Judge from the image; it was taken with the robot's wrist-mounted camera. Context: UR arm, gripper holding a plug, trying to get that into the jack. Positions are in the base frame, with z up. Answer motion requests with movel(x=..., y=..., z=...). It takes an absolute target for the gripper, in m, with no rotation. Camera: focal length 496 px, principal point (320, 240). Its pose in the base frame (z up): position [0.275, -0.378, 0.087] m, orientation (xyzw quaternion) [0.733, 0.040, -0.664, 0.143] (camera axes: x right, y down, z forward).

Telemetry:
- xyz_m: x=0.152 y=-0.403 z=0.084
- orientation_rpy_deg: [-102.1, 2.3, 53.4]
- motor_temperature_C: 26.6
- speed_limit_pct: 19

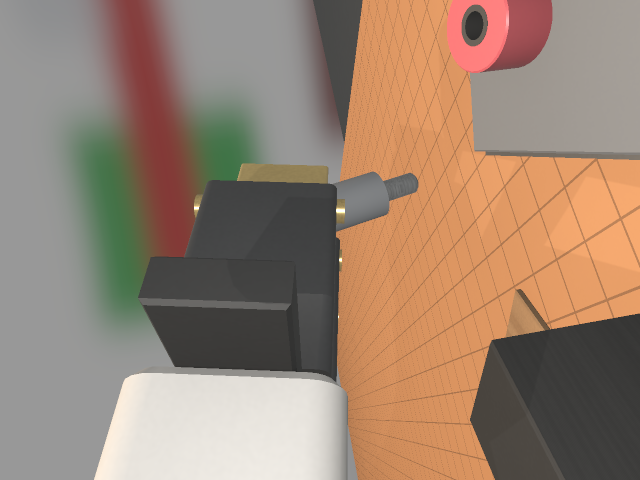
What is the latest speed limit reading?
19%
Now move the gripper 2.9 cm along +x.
movel(x=0.181, y=-0.403, z=0.084)
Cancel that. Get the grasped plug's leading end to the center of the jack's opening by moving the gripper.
movel(x=0.171, y=-0.368, z=0.074)
